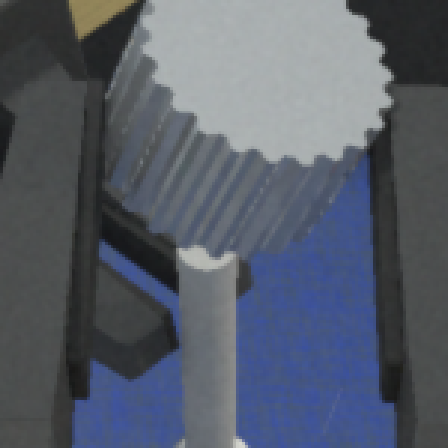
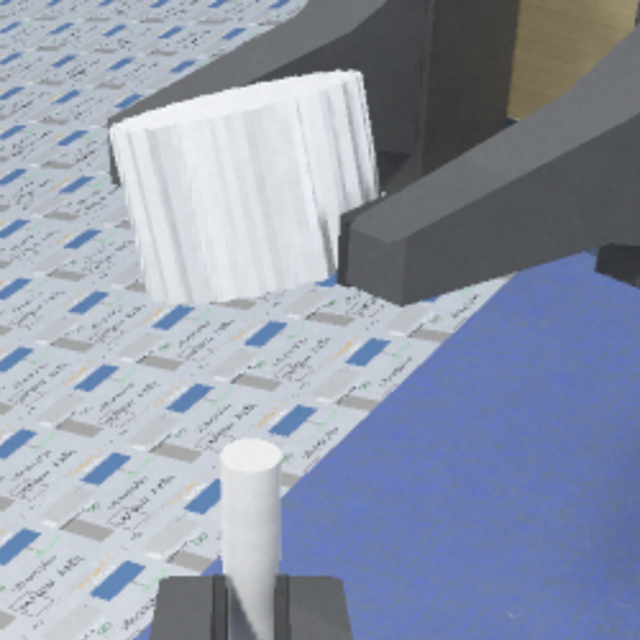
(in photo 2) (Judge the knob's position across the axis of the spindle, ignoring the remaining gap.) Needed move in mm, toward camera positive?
3 mm
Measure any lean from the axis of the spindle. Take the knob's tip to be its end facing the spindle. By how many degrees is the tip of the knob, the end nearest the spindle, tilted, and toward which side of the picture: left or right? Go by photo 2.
12° to the right
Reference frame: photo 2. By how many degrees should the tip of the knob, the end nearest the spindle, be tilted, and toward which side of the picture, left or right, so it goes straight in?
12° to the left
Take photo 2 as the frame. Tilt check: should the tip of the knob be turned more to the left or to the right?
left
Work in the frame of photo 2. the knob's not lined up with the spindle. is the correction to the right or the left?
to the left
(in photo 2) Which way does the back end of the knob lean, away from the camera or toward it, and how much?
Away from the camera, 14 degrees.
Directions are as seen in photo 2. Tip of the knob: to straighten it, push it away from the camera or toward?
Away
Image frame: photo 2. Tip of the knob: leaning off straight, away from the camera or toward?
Toward
